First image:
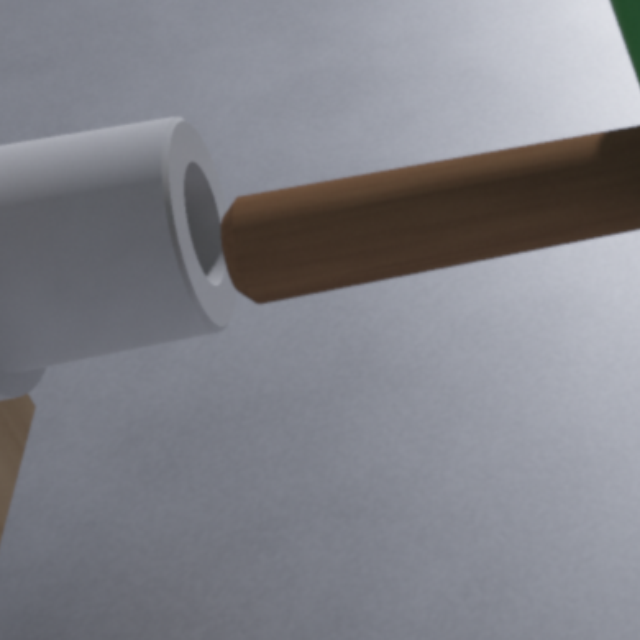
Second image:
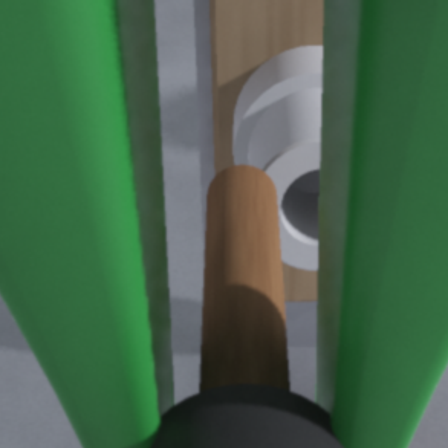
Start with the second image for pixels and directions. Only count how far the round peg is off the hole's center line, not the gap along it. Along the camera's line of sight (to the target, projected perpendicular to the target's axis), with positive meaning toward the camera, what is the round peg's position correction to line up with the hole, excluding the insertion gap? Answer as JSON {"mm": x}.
{"mm": -5}

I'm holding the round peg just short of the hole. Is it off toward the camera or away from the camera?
It's off toward the camera.

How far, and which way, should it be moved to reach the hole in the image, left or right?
10 mm right
